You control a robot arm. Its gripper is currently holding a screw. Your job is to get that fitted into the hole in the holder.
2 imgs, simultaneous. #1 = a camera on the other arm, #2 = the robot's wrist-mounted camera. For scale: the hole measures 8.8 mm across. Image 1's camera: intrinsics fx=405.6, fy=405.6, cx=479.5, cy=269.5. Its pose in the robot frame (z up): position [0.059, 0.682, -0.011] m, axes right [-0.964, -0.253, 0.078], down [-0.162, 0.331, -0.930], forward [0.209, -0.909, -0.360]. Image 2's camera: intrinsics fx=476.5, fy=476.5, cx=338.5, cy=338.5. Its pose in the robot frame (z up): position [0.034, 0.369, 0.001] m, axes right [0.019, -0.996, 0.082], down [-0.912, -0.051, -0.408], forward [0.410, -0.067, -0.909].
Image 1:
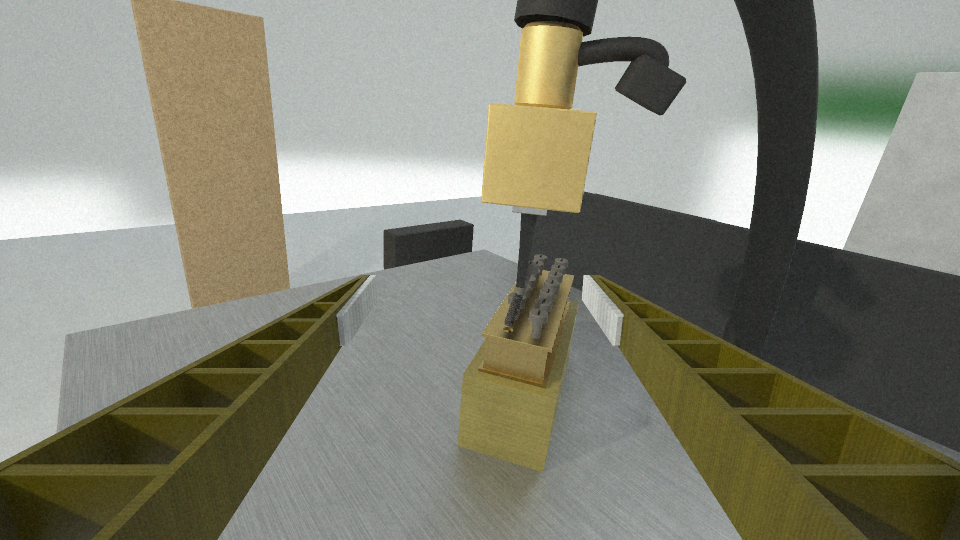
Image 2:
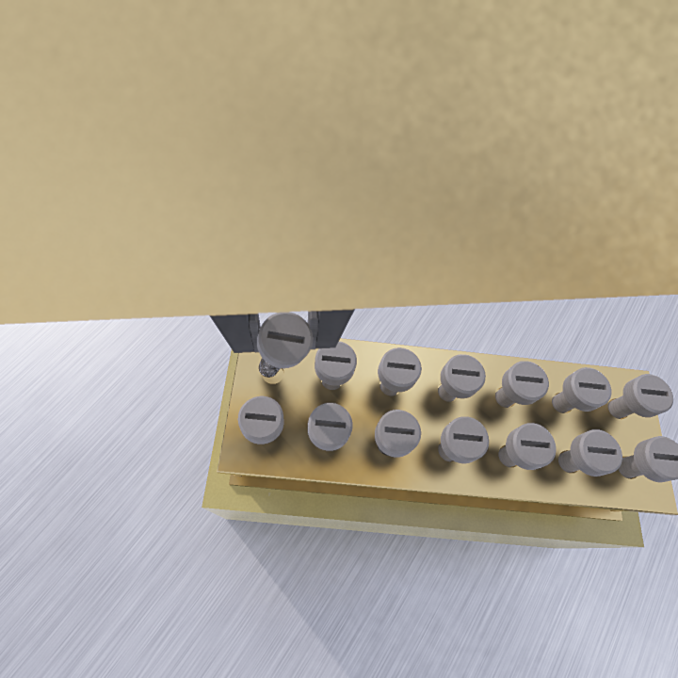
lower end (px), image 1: [508, 324]
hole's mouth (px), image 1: [508, 329]
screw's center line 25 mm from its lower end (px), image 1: [517, 297]
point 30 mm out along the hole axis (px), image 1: [511, 297]
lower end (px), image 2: [268, 367]
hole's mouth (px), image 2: [273, 373]
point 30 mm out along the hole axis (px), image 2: [269, 343]
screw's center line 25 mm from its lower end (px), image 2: [275, 356]
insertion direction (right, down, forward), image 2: [-0.08, 0.41, 0.91]
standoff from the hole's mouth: 5.4 mm
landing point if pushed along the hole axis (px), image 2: [269, 372]
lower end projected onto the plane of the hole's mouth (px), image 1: [507, 330]

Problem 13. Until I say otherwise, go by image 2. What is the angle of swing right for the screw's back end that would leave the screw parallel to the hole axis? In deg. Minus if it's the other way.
-6

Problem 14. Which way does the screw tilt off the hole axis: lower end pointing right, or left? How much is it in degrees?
6 deg left

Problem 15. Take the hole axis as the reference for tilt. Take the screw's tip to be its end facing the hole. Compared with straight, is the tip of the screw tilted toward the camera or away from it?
The tip is tilted 13° away from the camera.

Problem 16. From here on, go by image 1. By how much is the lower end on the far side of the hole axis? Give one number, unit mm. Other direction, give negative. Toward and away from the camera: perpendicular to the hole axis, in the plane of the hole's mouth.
-1.4
